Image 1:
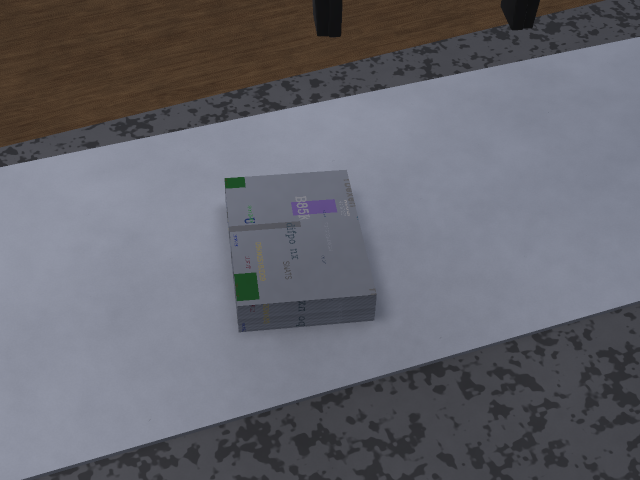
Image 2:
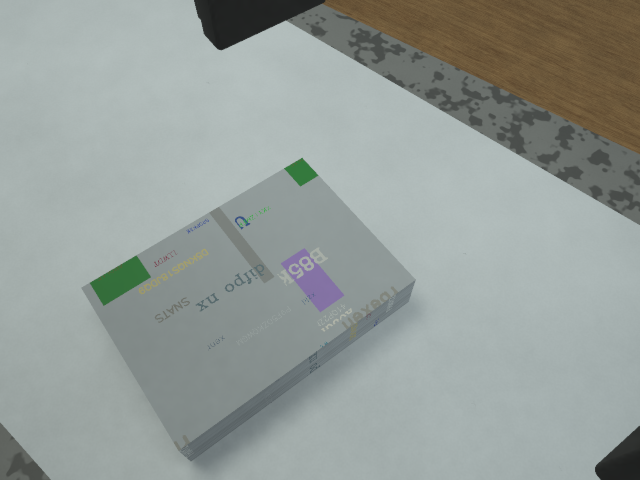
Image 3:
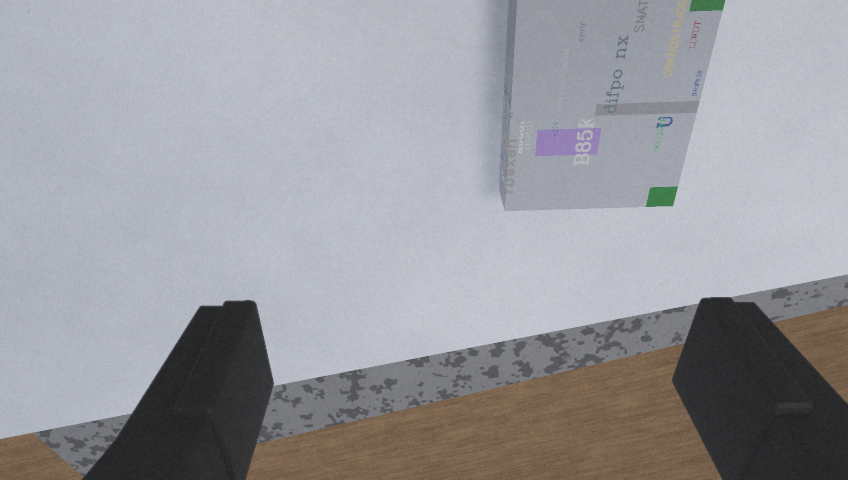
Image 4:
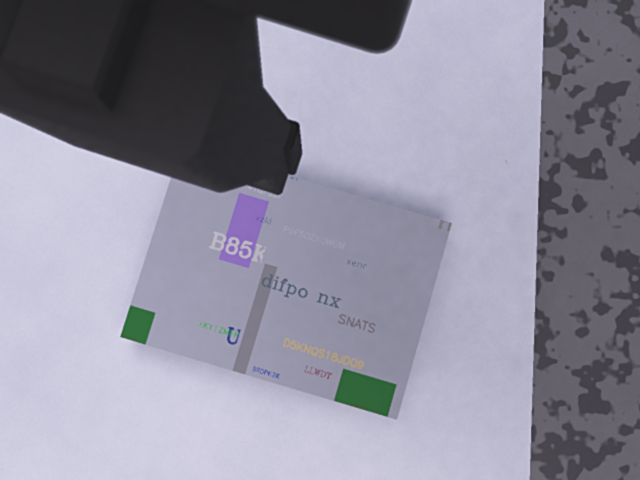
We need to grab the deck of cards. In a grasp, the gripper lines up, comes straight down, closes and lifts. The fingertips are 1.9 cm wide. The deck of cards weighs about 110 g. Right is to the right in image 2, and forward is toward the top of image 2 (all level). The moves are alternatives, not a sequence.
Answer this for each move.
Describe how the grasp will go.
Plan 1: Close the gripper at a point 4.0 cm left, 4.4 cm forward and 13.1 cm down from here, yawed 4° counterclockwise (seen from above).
It's held firmly, and lifts cleanly.
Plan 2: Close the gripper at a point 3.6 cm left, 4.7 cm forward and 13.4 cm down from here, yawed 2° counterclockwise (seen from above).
It's held firmly, and lifts cleanly.
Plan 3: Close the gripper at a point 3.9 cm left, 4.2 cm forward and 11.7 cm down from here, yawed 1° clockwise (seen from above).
The fingers miss it, and close on air.
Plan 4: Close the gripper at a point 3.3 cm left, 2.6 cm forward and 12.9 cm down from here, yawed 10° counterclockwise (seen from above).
A finger hits the deck of cards on the way in.
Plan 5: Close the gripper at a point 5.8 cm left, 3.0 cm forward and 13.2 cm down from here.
It's held firmly, and lifts cleanly.
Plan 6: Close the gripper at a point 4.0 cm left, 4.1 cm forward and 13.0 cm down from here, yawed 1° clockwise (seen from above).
It's held firmly, and lifts cleanly.
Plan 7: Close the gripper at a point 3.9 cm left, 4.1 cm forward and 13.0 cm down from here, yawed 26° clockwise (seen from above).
A finger hits the deck of cards on the way in.
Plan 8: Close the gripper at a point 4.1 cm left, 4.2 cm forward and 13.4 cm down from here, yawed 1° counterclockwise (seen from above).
It's held firmly, and lifts cleanly.
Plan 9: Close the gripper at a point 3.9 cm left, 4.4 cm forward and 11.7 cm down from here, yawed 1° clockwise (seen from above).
The fingers miss it, and close on air.
